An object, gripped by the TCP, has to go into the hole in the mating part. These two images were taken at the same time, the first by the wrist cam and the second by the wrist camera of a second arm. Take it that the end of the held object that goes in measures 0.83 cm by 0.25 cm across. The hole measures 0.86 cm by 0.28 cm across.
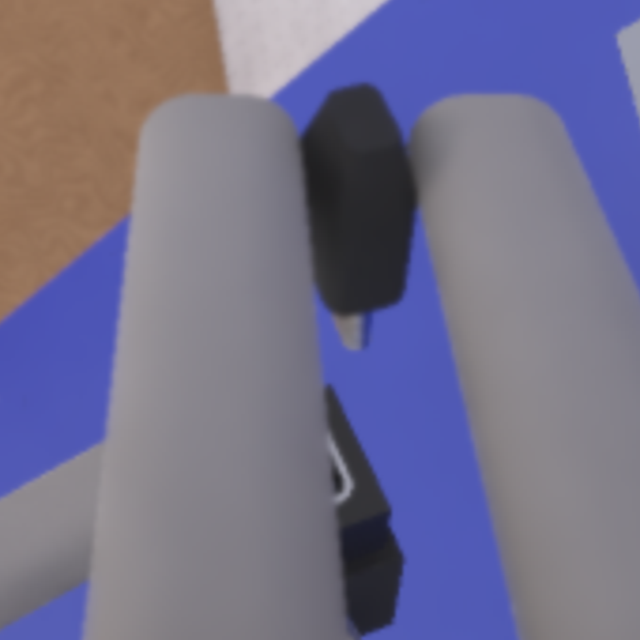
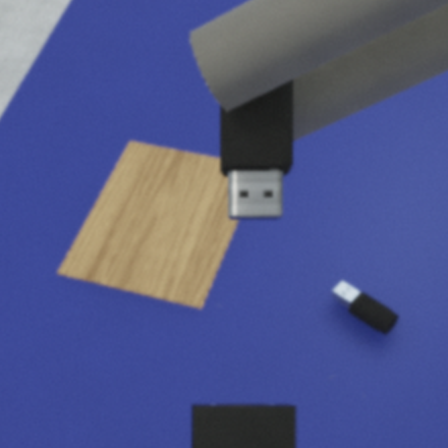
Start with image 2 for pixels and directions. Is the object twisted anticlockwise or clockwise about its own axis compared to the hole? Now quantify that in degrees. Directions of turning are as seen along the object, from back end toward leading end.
clockwise, 4°
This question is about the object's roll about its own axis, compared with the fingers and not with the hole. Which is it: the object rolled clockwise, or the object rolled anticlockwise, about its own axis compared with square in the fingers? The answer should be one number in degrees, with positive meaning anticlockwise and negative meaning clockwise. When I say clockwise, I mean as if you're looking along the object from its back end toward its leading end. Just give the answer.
17
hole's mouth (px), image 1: [319, 458]
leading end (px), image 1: [343, 312]
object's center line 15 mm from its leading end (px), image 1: [354, 204]
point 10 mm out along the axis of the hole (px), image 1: [324, 405]
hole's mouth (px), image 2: [242, 404]
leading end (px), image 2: [255, 218]
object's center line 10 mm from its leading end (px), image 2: [255, 151]
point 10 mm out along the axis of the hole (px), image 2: [242, 338]
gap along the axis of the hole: 28.1 mm
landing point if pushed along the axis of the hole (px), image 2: [254, 404]
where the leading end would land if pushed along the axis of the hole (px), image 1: [327, 475]
